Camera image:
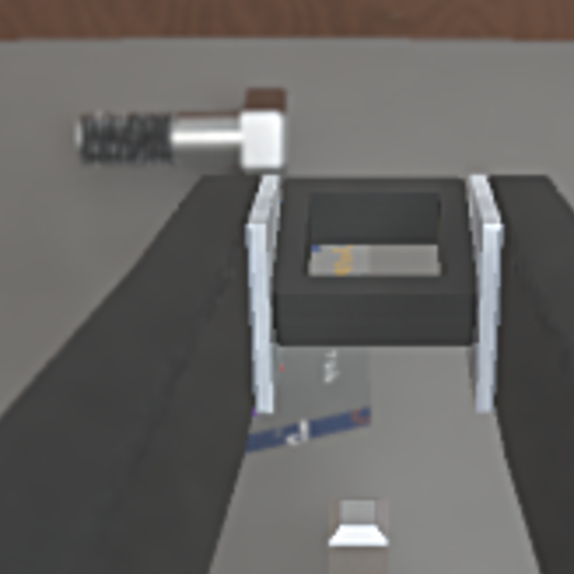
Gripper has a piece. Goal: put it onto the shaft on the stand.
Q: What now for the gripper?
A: Shift the piece 5.9 mm closer to the camera. Then guide it straight on.
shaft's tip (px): (358, 513)
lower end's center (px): (374, 285)
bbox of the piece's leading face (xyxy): [274, 229, 474, 348]
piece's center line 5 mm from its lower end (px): (374, 249)
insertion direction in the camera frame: [0.00, 0.82, 0.57]
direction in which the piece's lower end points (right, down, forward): [0.00, 0.82, 0.57]
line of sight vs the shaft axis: 38.2 degrees
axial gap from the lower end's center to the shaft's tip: 32.8 mm
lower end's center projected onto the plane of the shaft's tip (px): (374, 477)
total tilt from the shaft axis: 0.3 degrees
